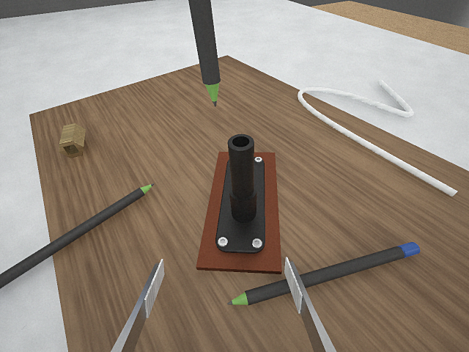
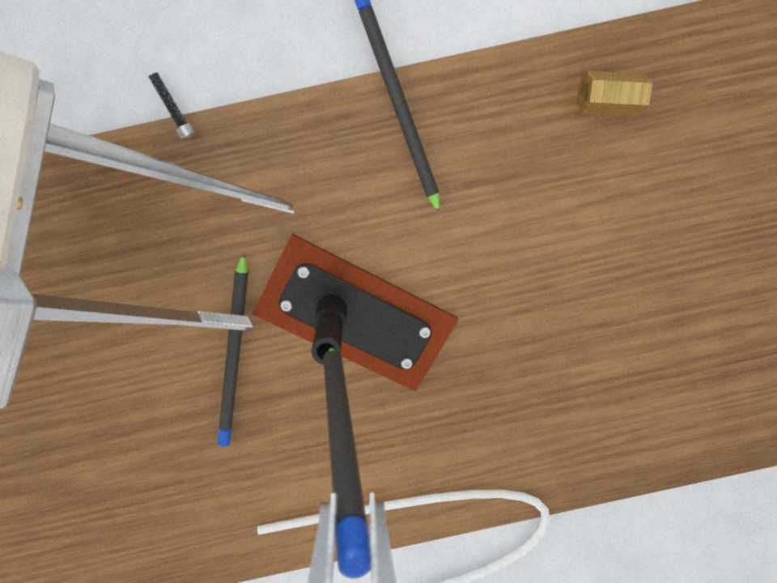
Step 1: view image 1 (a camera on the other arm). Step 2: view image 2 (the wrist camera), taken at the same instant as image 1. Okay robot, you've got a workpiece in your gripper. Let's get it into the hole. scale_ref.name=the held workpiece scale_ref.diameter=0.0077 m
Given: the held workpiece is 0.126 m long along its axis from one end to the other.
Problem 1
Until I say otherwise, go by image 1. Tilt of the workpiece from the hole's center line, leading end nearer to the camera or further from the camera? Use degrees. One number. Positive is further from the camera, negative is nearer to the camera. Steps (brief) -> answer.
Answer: If it were straight, the workpiece would be seen about 61° from end-on
It's seen about 65° from end-on
Its back end leans 65 - 61 = 4° further from the camera, so its leading end points nearer to the camera
Answer: -4
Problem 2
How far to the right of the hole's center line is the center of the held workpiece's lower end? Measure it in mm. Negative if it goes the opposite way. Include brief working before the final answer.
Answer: Leading end at (215, 106), hole at (240, 141)
Gap along the axis ≈ 21.6 mm
Pushed straight in, it lands at (220, 143)
Its miss has a component of 20.8 px to the left
Scale that way ≈ 1.89 px/mm
Offset = 20.8 / 1.89 = 11.0 mm
Answer: -11.0
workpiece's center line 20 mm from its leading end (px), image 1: (208, 59)
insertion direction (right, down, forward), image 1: [0.04, 0.69, 0.72]
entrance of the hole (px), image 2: (326, 351)
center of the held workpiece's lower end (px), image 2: (331, 348)
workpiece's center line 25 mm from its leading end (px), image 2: (334, 372)
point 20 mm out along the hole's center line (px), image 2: (323, 369)
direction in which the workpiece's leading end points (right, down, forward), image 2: [-0.14, -0.28, 0.95]
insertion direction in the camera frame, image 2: [-0.06, -0.28, 0.96]
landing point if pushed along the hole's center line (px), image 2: (333, 331)
